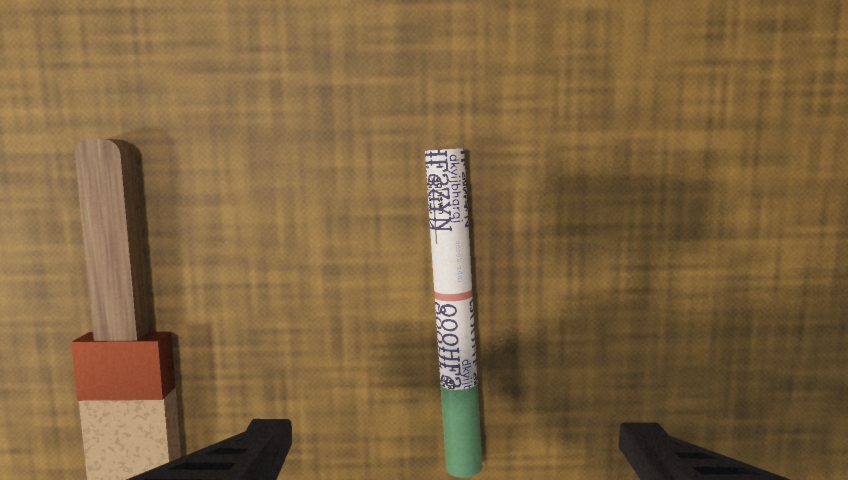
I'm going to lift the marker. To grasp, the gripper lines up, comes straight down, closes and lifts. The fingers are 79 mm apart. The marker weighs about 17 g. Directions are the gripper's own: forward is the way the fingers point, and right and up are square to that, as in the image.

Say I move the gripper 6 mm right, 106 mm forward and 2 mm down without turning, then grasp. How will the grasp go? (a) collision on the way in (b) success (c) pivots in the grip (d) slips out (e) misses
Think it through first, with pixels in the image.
Open fingertips: (362, 314) and (546, 317)
Their height above the table: 8 mm
Way in: clear.
The fingers overlap it by 9 mm from their tips.
Width at the pads: 16 mm
Once gripped, the pads press on it about 5° from head-on.
Weight: about 17 g
Center of mass: (454, 316), 1 mm horizontally from the middle of where it's gripped
The pads can hold that.
Answer: b
